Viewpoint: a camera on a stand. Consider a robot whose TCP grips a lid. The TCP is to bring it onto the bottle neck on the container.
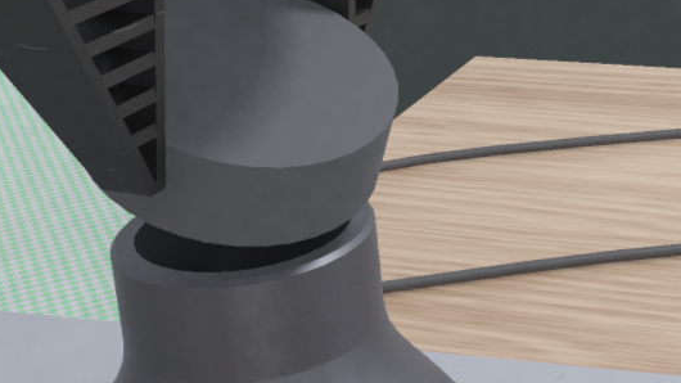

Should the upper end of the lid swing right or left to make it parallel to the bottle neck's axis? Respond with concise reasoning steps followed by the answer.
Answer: Bottom at [231, 146]
10 mm back along its center line: [241, 95]
If it were straight, that would be at [223, 86]
The difference has a component of 16.2 px right
At about 6.6 px/mm, that's 16.2 / 6.6 = 2.5 mm
Its upper end leans asin(2.5 / 10) = 14° that way, so its bottom points left
=> left
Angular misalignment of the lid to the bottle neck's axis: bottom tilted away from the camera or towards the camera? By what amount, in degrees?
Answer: 20 deg away
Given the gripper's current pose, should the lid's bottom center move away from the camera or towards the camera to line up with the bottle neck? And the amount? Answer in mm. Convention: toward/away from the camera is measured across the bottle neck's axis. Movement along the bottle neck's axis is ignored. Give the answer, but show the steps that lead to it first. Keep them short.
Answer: Bottom at [231, 146], bottle neck at [243, 225]
Gap along the axis ≈ 14.1 mm
Pushed straight on, it lands at [241, 228]
Its miss has a component of 2.6 px towards the camera
Scale that way ≈ 2.41 px/mm
Offset = 2.6 / 2.41 = 1.1 mm
=> 1.1 mm away
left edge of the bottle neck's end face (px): [114, 244]
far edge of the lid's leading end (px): [232, 59]
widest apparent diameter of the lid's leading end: 305 px
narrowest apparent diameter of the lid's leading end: 186 px
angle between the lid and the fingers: 24 deg
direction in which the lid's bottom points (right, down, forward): [-0.26, 0.82, 0.52]
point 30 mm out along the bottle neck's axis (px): [221, 48]
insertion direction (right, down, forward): [0.06, 0.96, 0.29]
